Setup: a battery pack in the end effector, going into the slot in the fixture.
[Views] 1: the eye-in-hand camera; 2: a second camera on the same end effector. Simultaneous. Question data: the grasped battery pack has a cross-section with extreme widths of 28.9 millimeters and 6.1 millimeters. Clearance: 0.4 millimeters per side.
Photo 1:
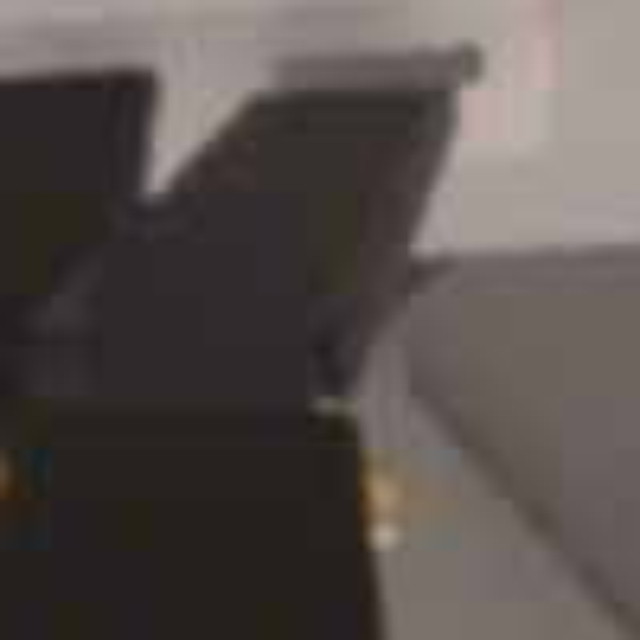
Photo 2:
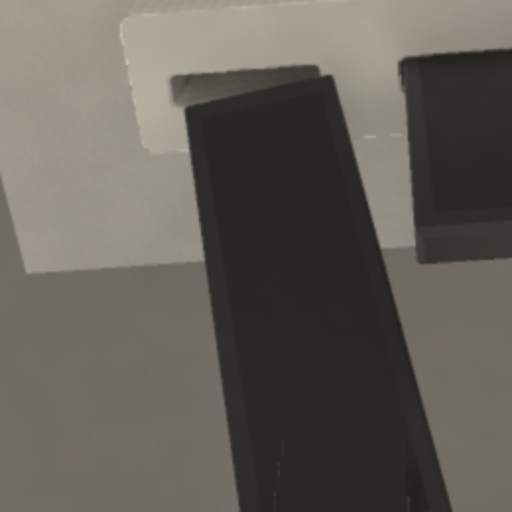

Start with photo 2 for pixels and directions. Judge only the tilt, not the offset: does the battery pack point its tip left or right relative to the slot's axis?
left

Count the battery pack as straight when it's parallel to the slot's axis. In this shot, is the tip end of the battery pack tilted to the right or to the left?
It's tilted to the left.

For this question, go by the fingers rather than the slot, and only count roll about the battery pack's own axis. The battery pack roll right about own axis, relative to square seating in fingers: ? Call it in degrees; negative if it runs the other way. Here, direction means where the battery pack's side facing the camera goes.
-11

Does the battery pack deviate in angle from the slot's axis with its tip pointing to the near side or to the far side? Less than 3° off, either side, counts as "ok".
near side

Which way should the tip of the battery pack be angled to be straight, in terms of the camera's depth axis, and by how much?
Away from the camera, 20°

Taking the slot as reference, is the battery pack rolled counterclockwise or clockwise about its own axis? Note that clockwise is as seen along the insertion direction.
counterclockwise

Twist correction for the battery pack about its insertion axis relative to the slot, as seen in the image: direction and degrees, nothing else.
clockwise 3°

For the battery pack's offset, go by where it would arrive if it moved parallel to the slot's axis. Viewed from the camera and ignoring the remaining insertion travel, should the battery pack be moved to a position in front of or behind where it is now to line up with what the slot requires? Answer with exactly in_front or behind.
behind
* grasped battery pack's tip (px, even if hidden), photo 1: (354, 109)
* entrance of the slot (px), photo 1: (377, 74)
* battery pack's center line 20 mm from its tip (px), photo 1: (328, 148)
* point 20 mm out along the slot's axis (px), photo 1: (387, 172)
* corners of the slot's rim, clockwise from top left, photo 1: (269, 61), (482, 47), (483, 87), (273, 101)
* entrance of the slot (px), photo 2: (246, 87)
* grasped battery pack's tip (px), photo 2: (260, 96)
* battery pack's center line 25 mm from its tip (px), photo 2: (281, 199)
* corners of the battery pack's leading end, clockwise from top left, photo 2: (188, 105), (327, 73), (330, 87), (193, 119)
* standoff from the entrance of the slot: 6 mm
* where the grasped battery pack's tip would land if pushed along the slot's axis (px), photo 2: (263, 83)
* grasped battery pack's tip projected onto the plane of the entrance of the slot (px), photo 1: (352, 79)

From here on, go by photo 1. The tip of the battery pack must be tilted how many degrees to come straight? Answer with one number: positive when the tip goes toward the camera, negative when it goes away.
+26°
